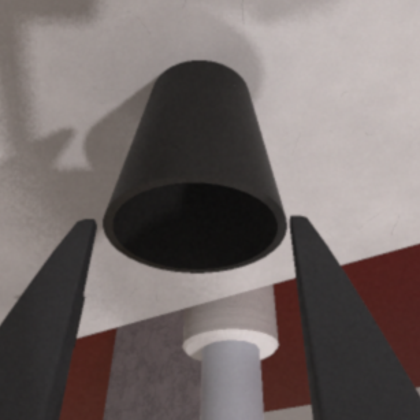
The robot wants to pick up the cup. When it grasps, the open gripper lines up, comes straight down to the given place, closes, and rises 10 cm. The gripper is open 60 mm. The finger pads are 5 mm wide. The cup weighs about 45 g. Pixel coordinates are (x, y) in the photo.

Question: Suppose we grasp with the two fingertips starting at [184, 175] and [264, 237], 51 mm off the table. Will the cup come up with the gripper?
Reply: Yes.
